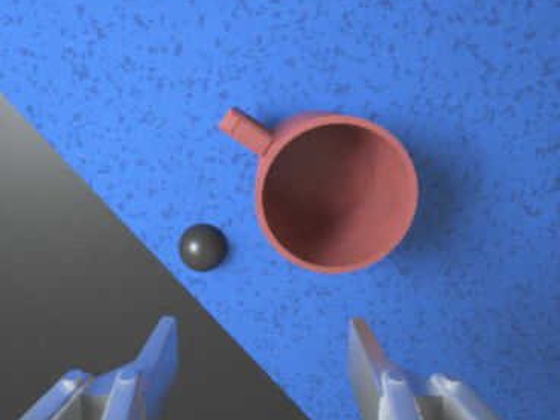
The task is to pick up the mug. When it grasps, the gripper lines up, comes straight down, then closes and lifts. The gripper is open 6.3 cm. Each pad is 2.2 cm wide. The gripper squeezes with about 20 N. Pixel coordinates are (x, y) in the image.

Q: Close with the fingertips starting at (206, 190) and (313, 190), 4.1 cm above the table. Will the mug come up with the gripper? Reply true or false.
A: true
